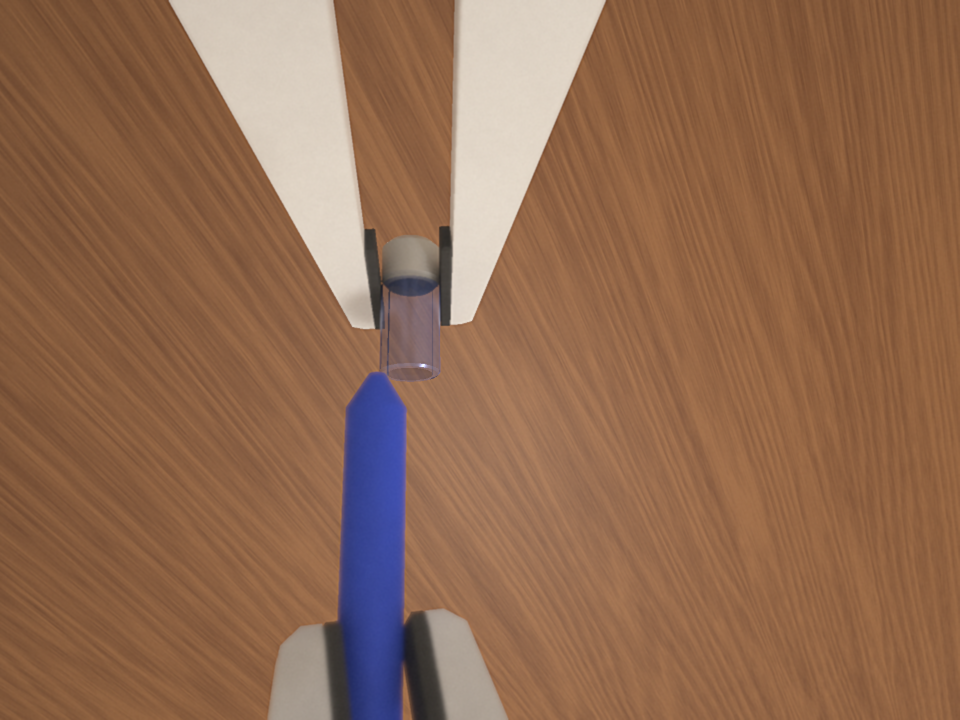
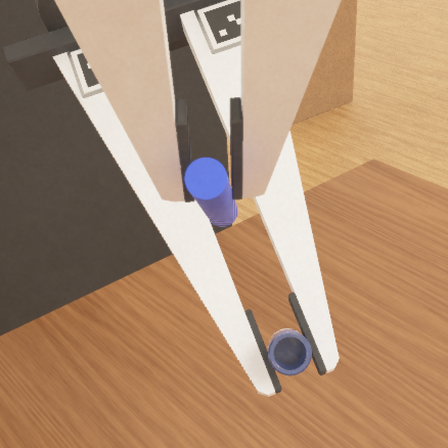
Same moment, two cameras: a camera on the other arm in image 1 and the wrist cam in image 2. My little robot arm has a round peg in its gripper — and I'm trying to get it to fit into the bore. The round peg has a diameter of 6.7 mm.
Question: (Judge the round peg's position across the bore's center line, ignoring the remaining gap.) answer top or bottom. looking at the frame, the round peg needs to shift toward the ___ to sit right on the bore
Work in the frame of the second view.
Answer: bottom
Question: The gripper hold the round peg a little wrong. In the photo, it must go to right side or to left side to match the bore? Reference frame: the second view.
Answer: Right side
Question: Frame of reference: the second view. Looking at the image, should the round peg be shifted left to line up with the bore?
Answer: No
